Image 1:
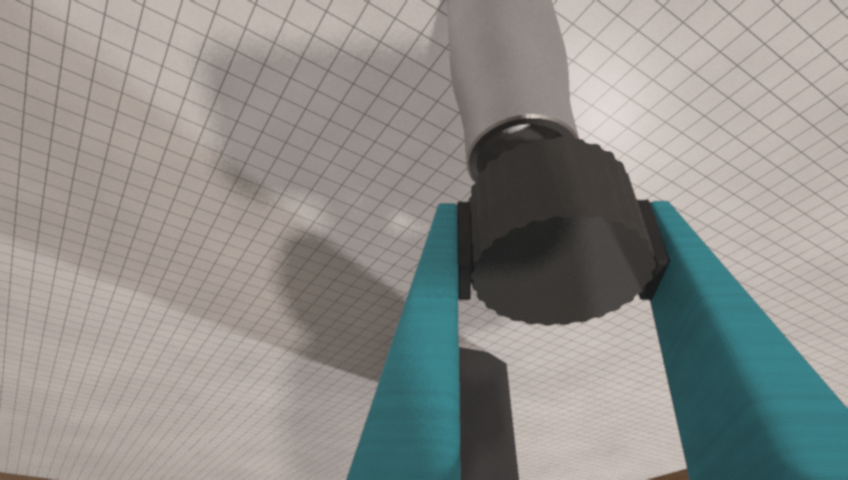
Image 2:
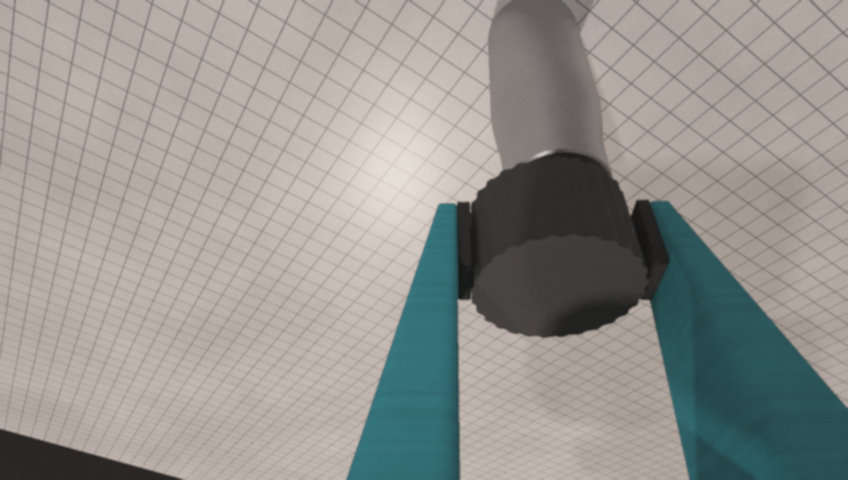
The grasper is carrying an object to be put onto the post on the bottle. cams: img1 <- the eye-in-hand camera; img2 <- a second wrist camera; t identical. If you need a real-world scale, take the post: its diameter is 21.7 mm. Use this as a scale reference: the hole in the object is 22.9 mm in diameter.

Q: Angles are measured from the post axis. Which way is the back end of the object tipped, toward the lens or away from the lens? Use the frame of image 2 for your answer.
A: Away from the lens

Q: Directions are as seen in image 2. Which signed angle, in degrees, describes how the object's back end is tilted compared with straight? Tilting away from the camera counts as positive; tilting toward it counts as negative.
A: +3.8°

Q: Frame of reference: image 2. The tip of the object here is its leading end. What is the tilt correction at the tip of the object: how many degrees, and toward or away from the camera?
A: 3.8° away from the camera

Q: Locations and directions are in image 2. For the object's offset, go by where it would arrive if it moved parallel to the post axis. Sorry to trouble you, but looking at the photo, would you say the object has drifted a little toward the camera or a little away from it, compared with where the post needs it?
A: toward

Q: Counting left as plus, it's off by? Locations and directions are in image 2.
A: 3.1 mm

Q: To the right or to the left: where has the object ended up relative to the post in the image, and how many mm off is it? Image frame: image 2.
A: To the left, 3.1 mm

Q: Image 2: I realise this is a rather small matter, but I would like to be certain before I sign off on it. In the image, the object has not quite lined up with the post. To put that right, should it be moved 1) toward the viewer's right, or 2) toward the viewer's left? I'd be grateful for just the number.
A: 1
